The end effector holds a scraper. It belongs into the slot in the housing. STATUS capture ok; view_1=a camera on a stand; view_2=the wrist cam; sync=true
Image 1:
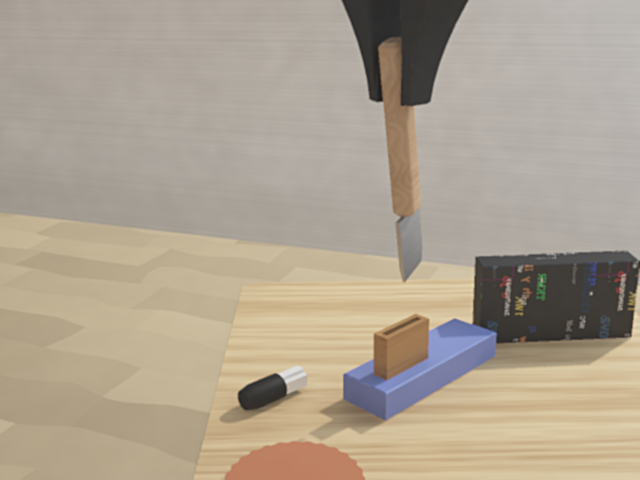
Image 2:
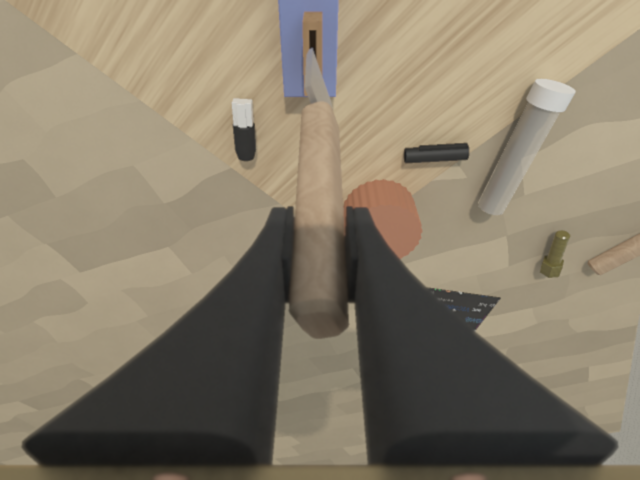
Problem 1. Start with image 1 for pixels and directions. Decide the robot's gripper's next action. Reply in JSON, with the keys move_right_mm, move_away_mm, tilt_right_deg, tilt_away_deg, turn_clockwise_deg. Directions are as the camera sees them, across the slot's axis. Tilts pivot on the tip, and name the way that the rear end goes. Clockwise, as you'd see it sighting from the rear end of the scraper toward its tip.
{"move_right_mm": -5.0, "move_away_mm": 0.0, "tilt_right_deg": 5, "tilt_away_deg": 6, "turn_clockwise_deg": 19}

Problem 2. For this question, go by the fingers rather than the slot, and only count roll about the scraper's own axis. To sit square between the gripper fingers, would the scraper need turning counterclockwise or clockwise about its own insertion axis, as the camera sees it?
Clockwise

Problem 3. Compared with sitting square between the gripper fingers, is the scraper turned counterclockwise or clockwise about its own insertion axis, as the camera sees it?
Counterclockwise

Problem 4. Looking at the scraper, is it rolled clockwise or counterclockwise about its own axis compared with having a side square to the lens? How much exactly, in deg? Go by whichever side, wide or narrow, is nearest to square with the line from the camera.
23 degrees clockwise
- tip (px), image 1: (412, 271)
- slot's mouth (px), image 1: (401, 325)
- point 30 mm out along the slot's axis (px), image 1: (402, 273)
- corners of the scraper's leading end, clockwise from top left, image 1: (419, 261), (421, 261), (404, 282), (402, 282)
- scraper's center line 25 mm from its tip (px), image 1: (408, 227)
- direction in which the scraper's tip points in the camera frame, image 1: [0.12, 0.91, 0.41]
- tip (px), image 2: (320, 76)
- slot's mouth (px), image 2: (312, 61)
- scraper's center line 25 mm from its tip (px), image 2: (320, 107)
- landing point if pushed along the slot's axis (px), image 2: (320, 54)
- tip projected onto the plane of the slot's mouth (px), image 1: (411, 326)
